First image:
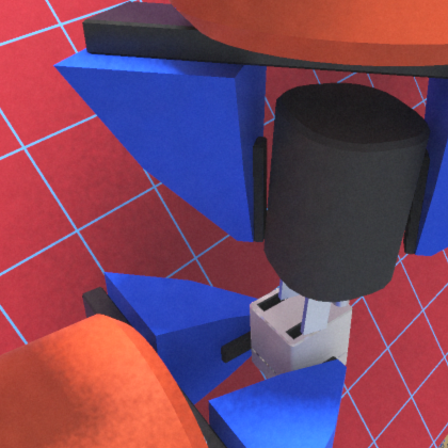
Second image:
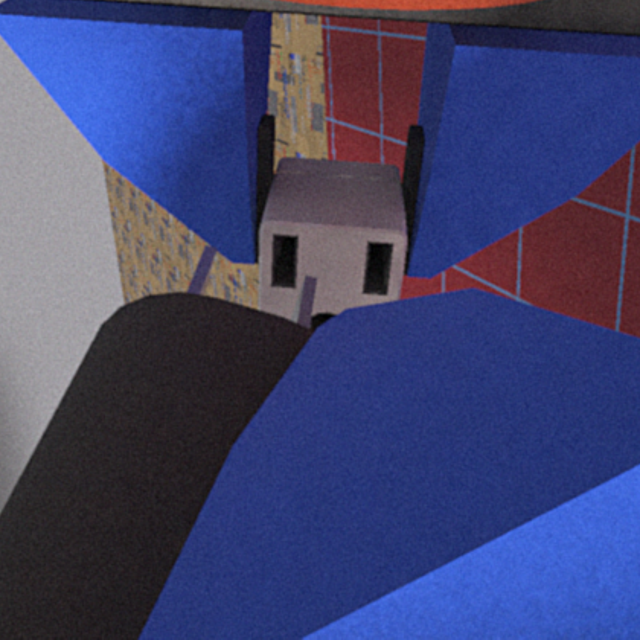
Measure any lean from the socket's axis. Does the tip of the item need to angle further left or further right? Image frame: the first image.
Further right
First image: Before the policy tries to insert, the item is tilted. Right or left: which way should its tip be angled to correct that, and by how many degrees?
Right, 4 degrees
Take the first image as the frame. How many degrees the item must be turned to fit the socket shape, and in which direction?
13° counterclockwise
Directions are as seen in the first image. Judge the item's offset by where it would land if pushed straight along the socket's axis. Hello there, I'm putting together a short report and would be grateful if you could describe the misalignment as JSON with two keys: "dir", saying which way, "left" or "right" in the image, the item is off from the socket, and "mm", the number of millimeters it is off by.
{"dir": "right", "mm": 5}
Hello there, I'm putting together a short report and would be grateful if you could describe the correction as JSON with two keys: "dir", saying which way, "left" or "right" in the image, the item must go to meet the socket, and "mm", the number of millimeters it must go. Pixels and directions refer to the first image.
{"dir": "left", "mm": 5}
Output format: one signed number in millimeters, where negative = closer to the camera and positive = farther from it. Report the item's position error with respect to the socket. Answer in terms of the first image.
-9
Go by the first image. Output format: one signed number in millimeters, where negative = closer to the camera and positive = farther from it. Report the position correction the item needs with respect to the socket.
9
